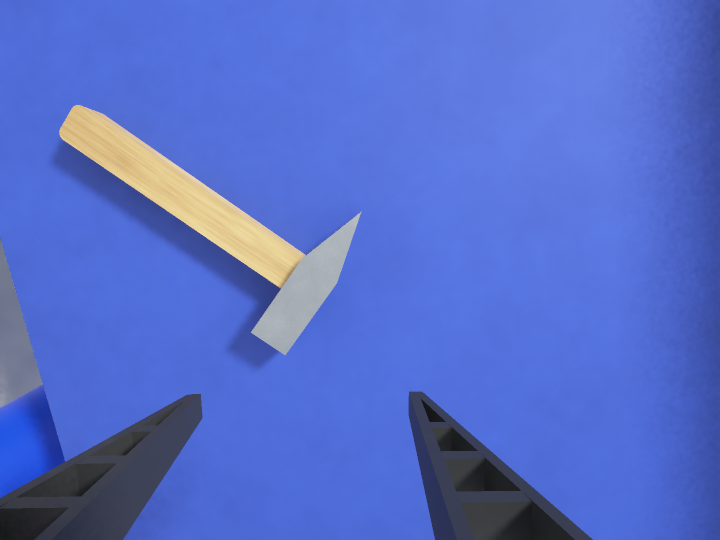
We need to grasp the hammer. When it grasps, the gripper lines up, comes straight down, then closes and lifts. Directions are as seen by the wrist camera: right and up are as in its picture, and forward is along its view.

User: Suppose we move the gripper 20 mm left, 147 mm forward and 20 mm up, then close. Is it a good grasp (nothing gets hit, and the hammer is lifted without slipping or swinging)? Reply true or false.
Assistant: false

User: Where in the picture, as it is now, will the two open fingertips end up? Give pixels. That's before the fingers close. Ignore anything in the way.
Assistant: [255, 307] and [355, 306]

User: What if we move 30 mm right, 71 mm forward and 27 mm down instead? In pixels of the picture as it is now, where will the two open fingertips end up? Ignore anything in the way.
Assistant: [312, 410] and [449, 408]

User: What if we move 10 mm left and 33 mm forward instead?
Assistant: [210, 379] and [376, 377]
